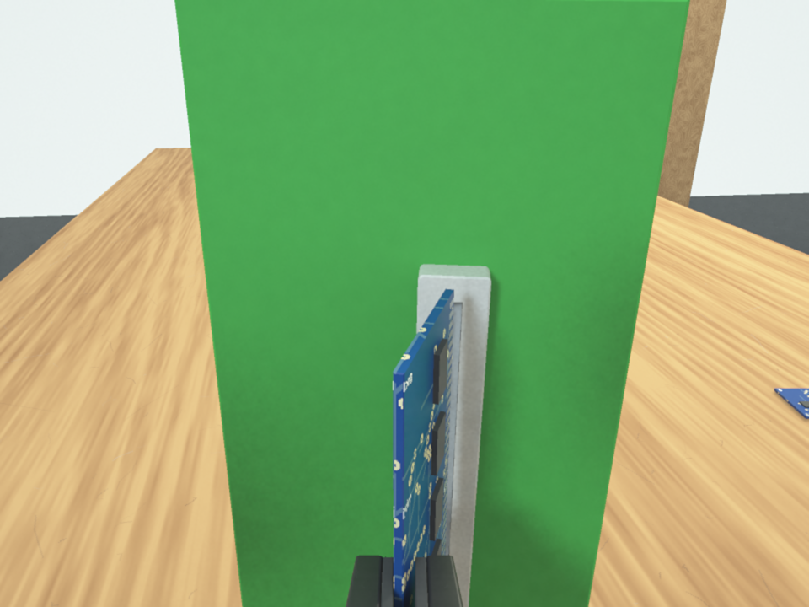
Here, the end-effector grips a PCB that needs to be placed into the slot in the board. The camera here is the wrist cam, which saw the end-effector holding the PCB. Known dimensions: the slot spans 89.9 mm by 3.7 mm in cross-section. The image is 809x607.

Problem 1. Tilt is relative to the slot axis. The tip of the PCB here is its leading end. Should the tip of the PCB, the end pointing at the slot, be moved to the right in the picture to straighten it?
No
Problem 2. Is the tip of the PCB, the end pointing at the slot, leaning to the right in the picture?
Yes
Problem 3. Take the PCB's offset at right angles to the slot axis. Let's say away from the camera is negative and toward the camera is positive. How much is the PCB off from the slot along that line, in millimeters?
+7.6 mm
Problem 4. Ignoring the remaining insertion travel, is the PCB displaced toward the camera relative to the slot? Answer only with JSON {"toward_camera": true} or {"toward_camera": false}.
{"toward_camera": true}
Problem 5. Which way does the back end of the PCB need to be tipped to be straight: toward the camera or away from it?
The back end needs to be tipped away from the camera.
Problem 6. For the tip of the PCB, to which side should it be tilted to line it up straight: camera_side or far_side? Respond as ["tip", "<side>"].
["tip", "camera_side"]
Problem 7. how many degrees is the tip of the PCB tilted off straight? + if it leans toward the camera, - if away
-2°
